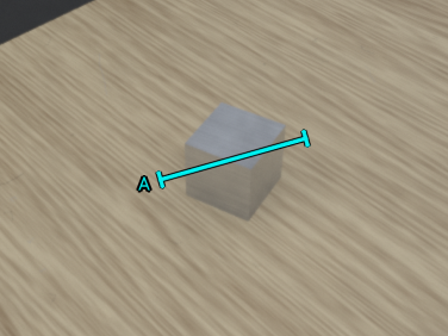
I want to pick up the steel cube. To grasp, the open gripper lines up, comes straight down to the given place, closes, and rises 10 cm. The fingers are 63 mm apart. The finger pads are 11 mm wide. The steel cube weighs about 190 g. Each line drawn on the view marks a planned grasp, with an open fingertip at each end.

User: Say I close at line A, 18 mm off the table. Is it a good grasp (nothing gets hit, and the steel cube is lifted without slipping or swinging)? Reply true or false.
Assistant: true
